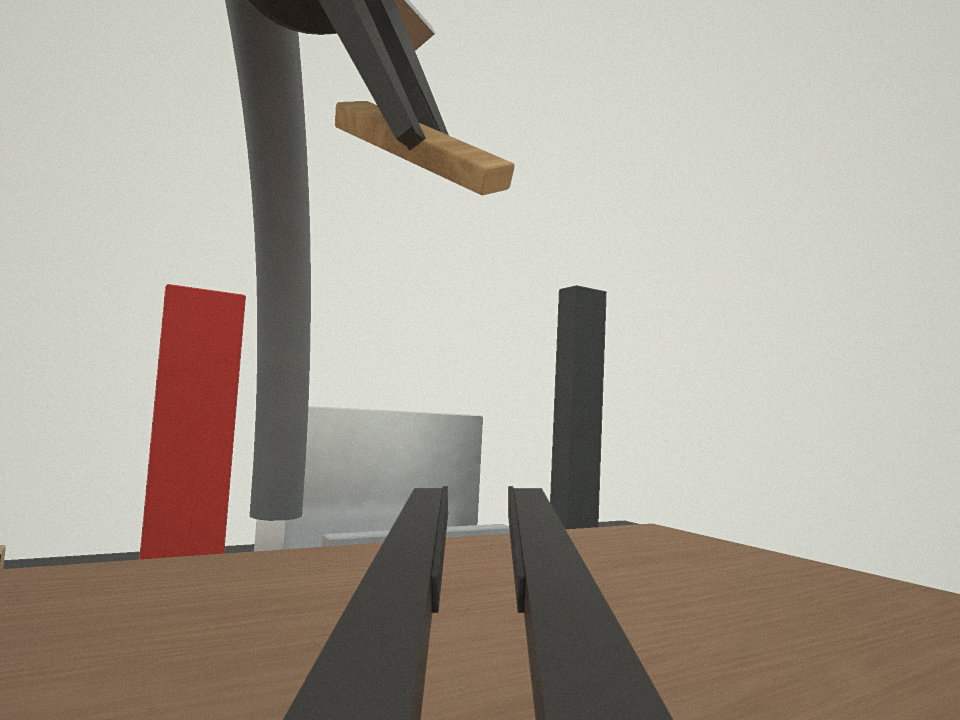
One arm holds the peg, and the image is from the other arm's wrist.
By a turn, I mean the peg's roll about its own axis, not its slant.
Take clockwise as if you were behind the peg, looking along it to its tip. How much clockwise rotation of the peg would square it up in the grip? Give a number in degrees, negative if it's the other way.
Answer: -29

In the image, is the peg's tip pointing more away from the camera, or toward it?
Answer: Toward

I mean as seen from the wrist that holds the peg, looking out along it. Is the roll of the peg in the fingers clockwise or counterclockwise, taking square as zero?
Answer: Clockwise
